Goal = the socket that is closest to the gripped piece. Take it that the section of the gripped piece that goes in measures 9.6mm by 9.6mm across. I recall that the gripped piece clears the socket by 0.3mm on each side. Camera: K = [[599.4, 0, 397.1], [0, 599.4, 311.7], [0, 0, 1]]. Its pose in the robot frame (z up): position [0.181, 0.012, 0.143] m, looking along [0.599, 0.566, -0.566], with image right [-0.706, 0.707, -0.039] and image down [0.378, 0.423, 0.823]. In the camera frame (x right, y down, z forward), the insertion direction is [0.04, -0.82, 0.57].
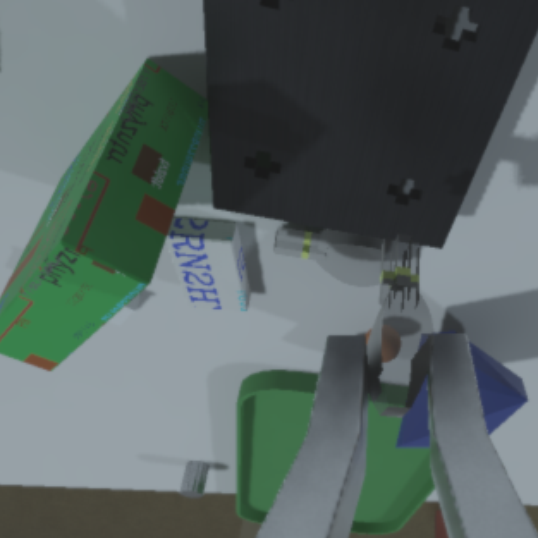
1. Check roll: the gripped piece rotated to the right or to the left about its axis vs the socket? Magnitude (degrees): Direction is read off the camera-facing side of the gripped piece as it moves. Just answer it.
right, 0.7°
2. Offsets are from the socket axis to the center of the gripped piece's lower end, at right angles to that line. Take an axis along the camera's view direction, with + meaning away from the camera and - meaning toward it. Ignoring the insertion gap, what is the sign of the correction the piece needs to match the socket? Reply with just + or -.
+
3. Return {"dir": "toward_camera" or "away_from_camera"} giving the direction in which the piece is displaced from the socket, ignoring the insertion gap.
{"dir": "toward_camera"}
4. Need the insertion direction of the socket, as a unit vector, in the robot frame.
[0.00, 0.00, -1.00]
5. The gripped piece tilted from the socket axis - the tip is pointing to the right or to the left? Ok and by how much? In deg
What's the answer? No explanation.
left, 0.6°
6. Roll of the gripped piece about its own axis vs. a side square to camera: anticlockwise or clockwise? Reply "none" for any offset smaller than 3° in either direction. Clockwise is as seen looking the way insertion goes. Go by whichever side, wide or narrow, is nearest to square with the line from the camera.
clockwise
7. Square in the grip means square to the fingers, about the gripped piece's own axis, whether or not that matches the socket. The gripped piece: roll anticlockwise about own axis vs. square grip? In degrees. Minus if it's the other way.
-13.8
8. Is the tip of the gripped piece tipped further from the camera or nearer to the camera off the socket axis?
nearer
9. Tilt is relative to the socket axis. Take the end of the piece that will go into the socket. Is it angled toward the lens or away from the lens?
Toward the lens
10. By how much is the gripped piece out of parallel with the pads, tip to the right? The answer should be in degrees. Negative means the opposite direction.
2.3
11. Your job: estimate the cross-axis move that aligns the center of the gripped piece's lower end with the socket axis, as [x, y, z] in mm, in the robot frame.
[1.9, 2.4, 0.0]
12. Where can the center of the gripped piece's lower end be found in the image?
(401, 243)
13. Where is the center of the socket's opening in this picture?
(404, 192)
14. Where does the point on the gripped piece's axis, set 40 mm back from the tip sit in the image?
(395, 388)
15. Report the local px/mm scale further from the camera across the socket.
2.5
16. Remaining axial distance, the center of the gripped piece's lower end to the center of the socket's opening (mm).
22.3 mm
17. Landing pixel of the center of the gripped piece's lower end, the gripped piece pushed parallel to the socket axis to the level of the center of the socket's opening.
(403, 184)
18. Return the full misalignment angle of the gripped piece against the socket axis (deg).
11.1°
